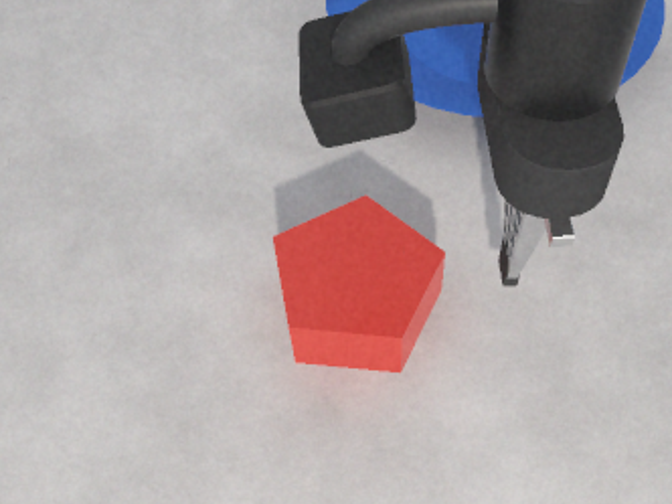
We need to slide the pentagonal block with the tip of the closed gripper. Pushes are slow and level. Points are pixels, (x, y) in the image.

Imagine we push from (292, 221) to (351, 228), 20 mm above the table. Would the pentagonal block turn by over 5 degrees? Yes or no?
Yes
